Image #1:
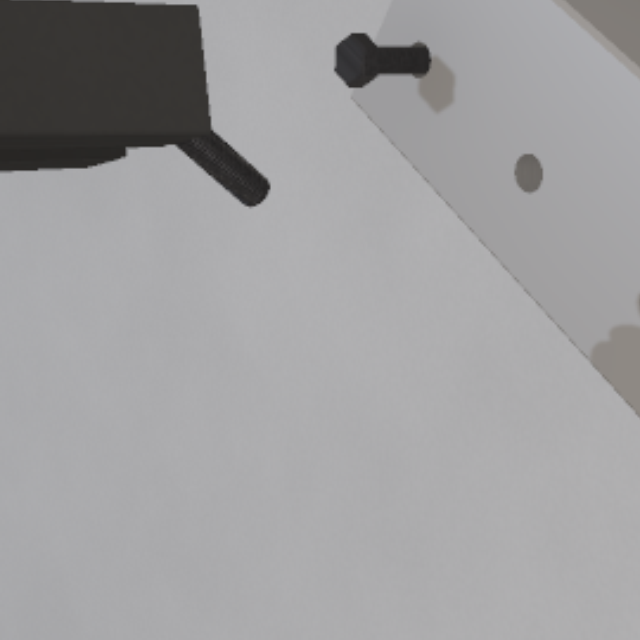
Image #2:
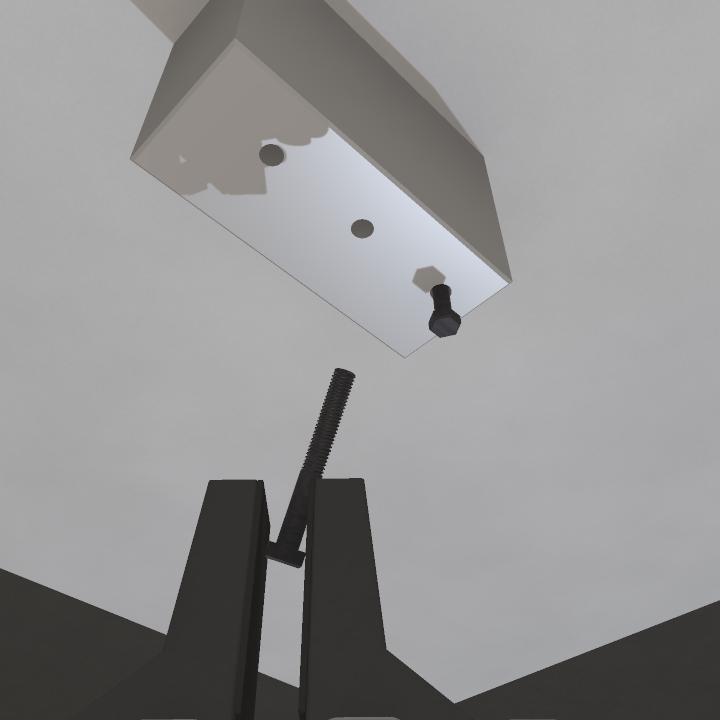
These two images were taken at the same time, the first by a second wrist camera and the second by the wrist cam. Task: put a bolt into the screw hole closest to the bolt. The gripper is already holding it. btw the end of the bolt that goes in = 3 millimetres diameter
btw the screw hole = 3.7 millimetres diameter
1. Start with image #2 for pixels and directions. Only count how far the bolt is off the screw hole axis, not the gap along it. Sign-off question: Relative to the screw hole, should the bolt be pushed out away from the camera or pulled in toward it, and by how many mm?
Out away from the camera, 0.9 mm
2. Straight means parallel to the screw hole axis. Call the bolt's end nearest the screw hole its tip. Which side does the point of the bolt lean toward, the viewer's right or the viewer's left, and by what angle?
The viewer's right, 18°
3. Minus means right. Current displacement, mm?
2.6 mm
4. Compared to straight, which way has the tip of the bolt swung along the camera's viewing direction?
Toward the camera
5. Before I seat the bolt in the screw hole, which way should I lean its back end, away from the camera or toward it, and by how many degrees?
Toward the camera, by 30 degrees.
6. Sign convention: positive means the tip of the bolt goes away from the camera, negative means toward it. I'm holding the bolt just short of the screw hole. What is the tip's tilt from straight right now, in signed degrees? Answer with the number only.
-30
